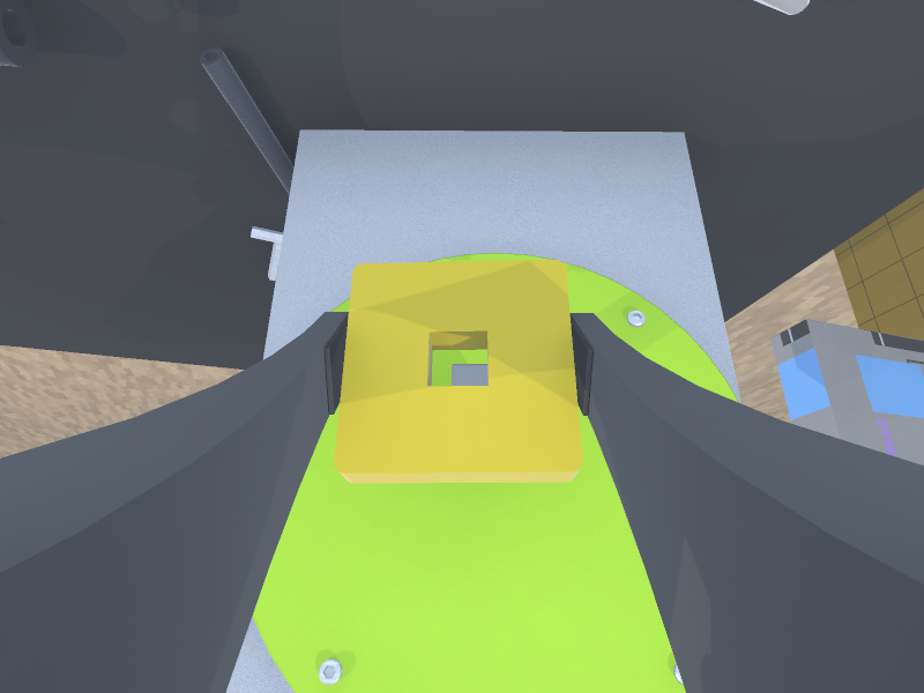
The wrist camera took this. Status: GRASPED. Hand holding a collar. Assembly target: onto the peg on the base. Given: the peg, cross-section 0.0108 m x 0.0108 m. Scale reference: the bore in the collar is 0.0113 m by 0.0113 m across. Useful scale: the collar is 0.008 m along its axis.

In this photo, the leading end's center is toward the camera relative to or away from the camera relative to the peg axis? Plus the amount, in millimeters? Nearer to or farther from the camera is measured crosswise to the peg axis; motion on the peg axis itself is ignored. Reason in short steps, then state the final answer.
Leading end at (459, 375), peg at (477, 386)
Gap along the axis ≈ 2.8 mm
Pushed straight on, it lands at (459, 380)
Its miss has a component of 5.2 px away from the camera
Scale that way ≈ 4.55 px/mm
Offset = 5.2 / 4.55 = 1.1 mm
Answer: away, 1.1 mm
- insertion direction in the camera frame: [0.00, 0.43, 0.91]
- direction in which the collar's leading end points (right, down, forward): [0.04, 0.43, 0.90]
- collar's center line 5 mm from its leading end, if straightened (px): (459, 365)
